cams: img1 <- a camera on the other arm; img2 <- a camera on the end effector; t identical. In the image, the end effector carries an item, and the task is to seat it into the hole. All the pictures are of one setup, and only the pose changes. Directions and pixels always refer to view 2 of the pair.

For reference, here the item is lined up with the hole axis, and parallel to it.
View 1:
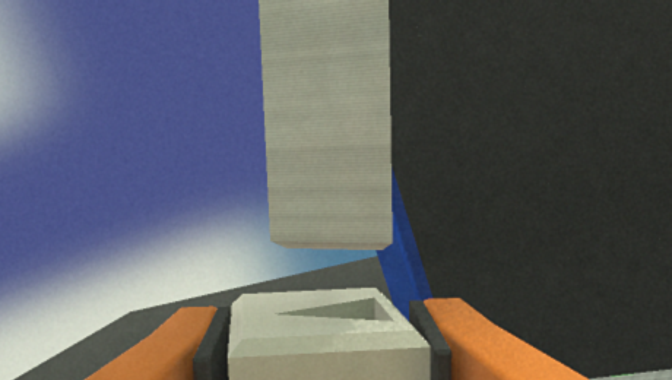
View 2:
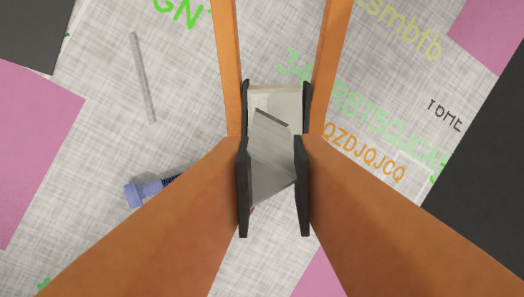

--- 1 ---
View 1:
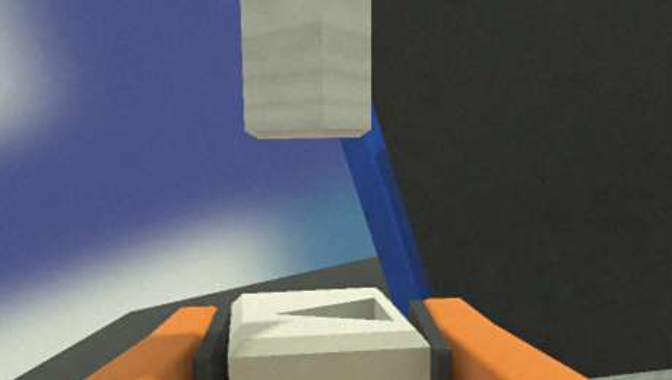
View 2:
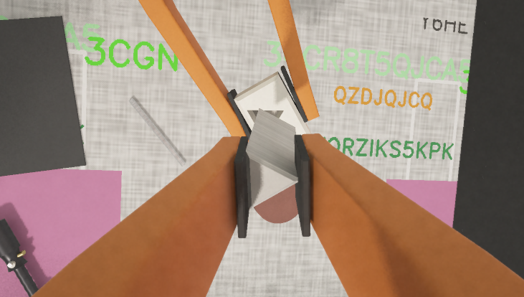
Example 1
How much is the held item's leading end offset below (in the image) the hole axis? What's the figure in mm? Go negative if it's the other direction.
-2.0

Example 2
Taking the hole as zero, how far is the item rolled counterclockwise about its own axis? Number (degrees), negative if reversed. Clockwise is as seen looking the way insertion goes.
-27
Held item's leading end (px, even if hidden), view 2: [271, 127]

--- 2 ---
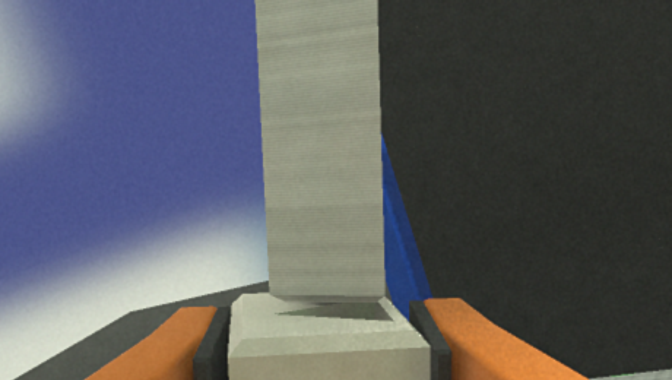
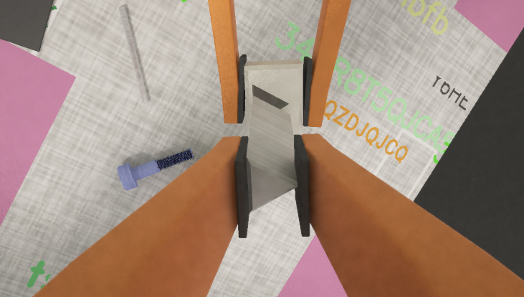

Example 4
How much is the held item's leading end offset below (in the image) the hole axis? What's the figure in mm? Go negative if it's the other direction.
4.5

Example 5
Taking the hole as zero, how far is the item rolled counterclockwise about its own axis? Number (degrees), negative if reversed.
0
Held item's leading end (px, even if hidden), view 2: [266, 114]

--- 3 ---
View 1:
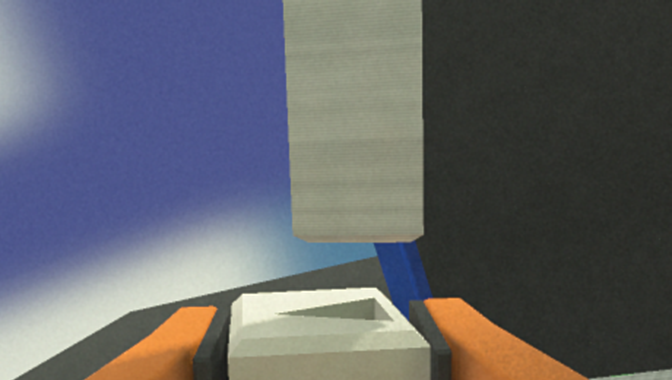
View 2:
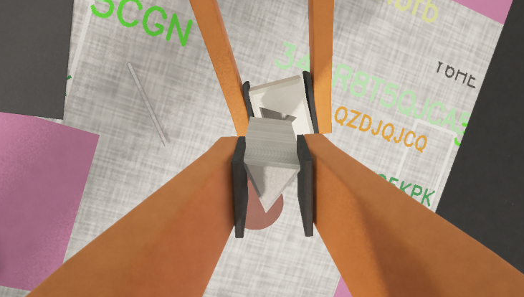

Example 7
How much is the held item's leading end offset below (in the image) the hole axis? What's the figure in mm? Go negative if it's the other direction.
1.3

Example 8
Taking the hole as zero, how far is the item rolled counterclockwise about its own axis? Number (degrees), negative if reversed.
10
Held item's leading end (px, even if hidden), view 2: [269, 129]

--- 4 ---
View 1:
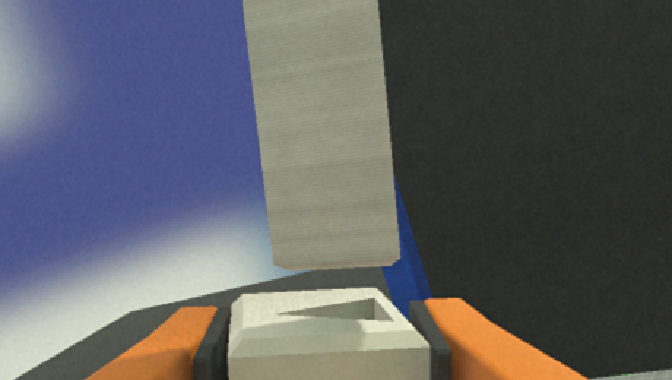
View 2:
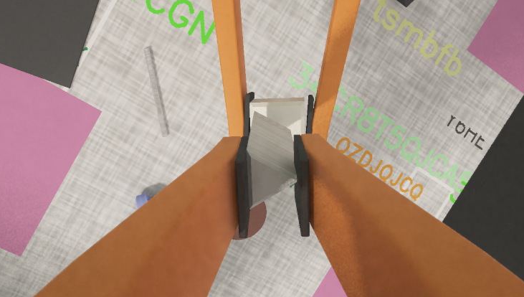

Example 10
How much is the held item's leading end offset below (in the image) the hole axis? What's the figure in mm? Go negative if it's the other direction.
-6.0

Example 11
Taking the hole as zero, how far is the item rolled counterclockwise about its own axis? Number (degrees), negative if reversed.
0
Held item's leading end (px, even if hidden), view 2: [266, 129]
